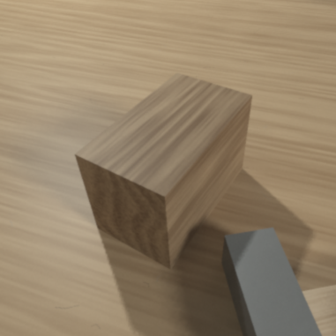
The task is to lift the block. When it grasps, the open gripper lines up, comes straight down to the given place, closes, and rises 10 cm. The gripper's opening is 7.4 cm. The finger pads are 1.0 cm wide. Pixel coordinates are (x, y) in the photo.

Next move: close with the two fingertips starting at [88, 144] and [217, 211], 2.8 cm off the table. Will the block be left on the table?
No
